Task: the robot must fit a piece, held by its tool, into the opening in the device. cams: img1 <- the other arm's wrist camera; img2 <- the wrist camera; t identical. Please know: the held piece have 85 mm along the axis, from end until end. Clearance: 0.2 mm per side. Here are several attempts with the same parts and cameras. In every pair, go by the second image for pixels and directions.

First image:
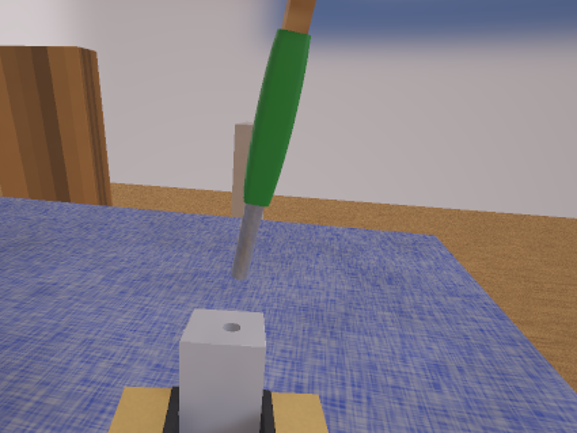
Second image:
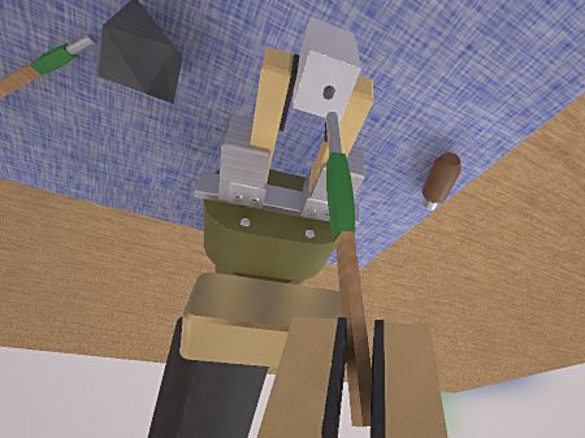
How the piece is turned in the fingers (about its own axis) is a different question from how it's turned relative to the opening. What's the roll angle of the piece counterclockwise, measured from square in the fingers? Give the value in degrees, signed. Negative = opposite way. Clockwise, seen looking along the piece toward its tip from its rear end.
-21
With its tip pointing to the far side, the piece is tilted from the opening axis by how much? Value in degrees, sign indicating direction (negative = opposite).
-18
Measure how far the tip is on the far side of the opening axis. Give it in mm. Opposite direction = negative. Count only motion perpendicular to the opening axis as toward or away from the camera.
1.7
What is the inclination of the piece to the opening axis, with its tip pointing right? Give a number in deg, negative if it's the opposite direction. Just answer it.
-2
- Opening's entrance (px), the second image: [328, 92]
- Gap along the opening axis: 12.1 mm

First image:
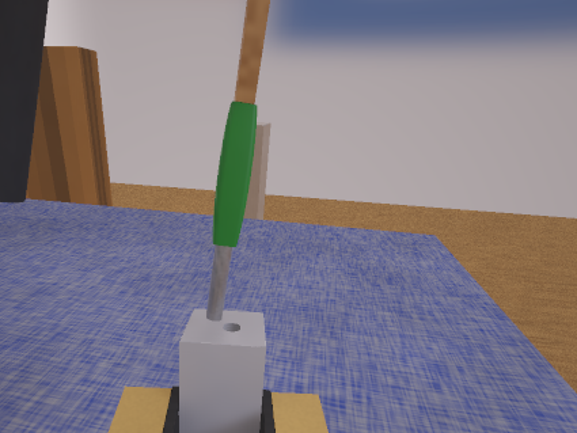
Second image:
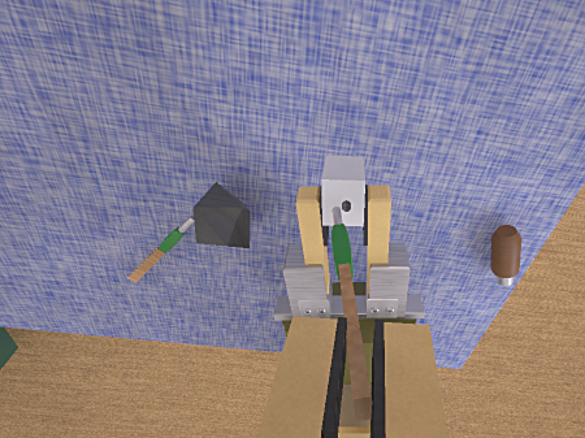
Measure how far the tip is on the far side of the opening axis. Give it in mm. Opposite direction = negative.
1.4
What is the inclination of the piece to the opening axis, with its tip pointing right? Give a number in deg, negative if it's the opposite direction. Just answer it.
-6
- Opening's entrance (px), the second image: [346, 206]
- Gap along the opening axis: 2.5 mm

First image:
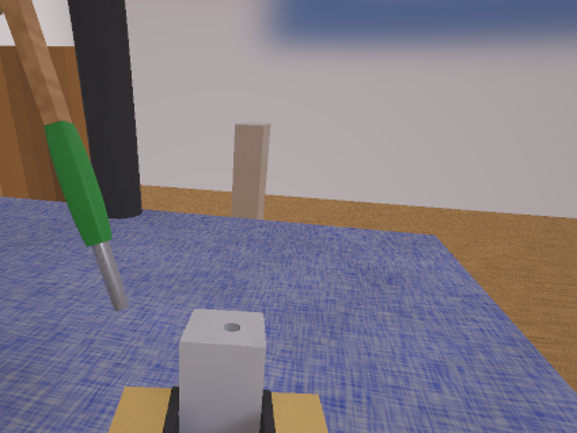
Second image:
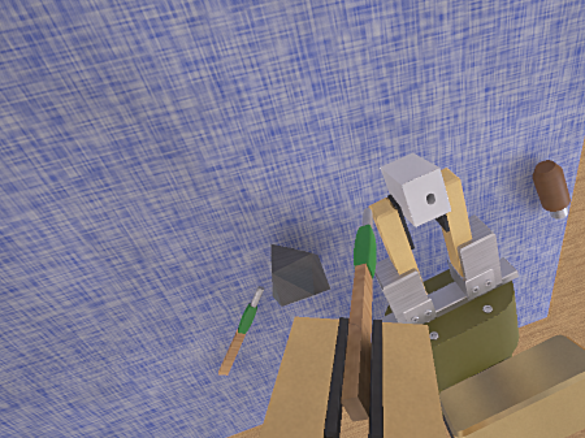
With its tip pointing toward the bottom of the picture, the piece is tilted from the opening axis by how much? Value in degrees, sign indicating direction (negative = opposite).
-5
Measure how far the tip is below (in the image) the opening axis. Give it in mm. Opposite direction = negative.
3.5
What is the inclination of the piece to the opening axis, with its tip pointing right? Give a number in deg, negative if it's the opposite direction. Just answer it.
16
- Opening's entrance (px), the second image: [430, 199]
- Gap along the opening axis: 0.6 mm

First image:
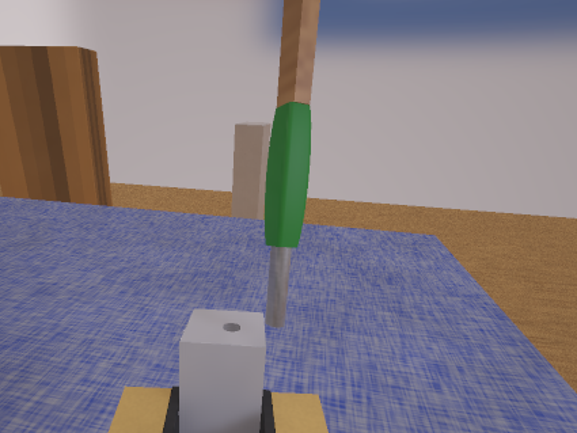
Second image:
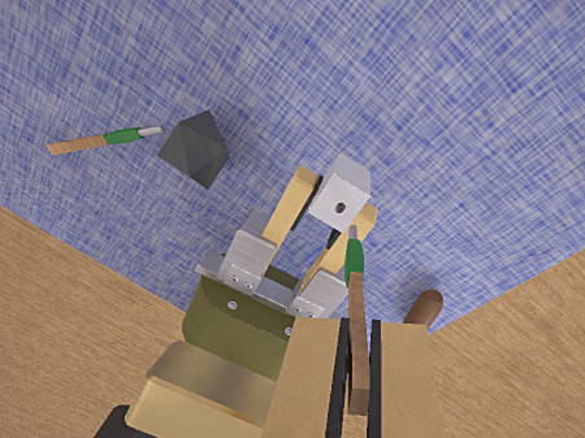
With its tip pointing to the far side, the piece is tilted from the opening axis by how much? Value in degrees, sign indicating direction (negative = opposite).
5
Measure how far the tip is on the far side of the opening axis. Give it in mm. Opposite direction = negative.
7.4
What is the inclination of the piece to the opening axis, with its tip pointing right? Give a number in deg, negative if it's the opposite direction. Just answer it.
-3
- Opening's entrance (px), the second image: [340, 208]
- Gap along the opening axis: 2.8 mm

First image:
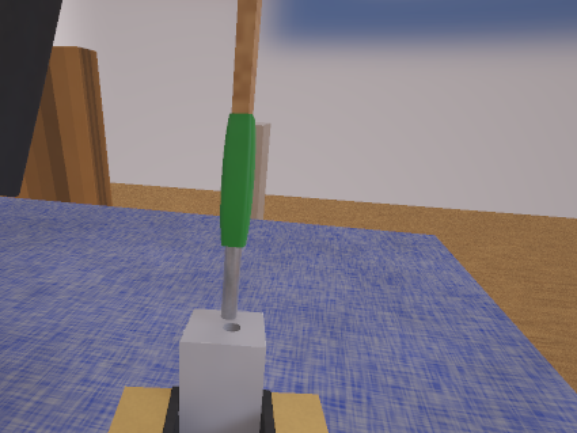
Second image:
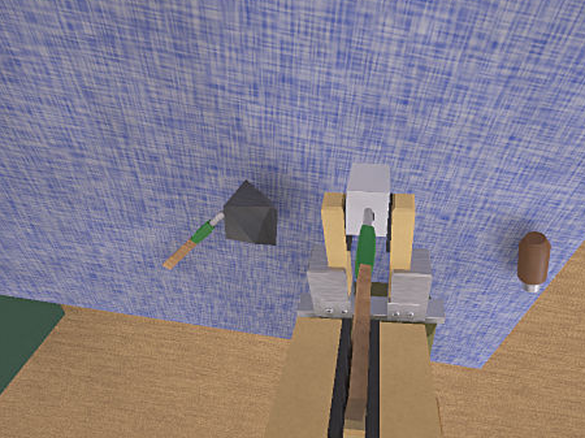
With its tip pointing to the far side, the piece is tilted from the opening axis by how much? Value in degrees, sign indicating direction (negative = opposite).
3
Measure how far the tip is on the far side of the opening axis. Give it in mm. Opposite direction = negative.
-2.5
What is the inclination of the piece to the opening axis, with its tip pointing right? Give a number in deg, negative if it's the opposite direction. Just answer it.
-1
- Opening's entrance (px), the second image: [370, 216]
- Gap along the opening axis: 1.4 mm

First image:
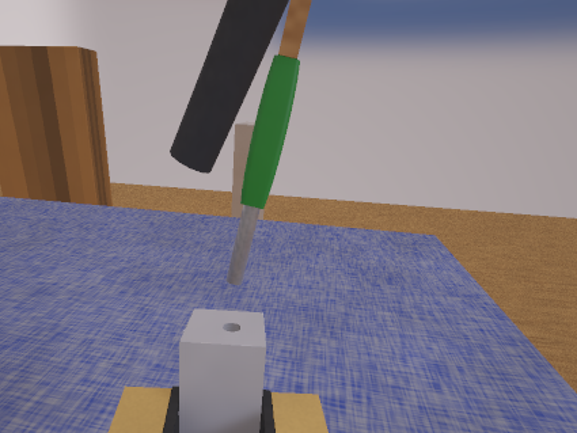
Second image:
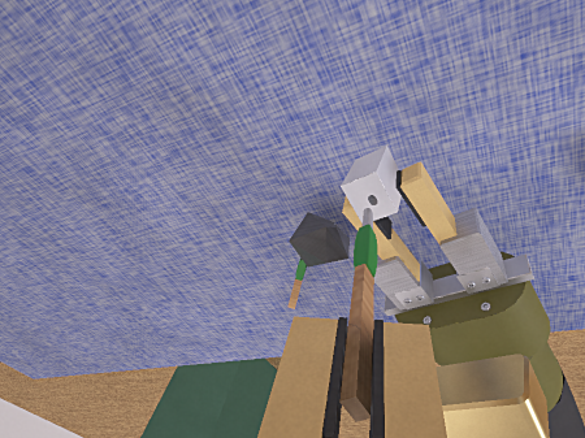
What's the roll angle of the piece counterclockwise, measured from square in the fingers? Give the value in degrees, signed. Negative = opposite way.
29
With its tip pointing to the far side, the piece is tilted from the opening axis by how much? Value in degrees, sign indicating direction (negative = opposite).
7
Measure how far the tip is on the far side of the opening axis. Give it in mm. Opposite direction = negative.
0.1
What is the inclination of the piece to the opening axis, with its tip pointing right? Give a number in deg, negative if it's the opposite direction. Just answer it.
-7
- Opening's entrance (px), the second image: [372, 200]
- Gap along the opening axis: 10.2 mm
